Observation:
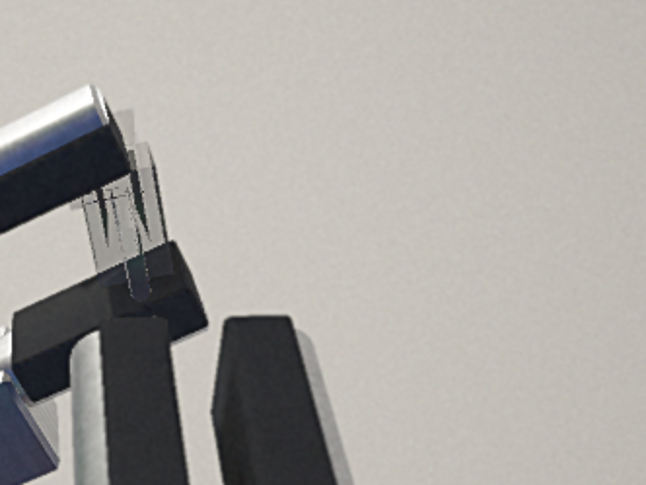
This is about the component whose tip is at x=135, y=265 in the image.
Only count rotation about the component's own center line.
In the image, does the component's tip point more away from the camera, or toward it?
Toward
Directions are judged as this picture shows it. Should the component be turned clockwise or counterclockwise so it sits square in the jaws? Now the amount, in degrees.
Counterclockwise, 15 degrees
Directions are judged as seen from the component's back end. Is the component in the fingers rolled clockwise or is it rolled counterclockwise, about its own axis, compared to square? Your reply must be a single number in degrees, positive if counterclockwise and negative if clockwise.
15
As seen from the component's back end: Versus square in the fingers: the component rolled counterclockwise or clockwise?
Counterclockwise
